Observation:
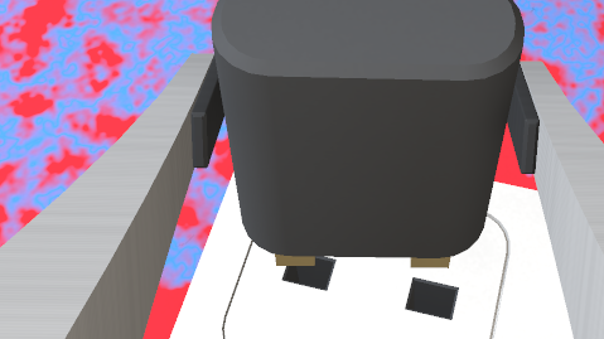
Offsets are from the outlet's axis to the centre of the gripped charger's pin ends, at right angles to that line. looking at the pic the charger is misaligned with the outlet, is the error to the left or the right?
to the left
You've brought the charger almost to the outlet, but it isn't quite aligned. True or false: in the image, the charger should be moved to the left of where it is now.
False
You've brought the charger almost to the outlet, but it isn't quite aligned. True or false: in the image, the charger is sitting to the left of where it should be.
True
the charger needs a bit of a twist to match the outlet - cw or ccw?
cw
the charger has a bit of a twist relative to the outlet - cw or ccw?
ccw
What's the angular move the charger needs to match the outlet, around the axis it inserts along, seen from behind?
13.7 degrees clockwise
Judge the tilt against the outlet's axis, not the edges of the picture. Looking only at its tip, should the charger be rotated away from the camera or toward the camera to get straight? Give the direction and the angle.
Away from the camera, 2.5°
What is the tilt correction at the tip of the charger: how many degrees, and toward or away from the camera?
2.5° away from the camera
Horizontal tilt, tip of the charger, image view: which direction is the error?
Left
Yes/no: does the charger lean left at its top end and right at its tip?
no
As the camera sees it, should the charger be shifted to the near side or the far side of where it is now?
the near side
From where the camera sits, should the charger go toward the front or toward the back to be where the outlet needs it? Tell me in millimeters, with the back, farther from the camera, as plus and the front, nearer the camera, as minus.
-0.8 mm
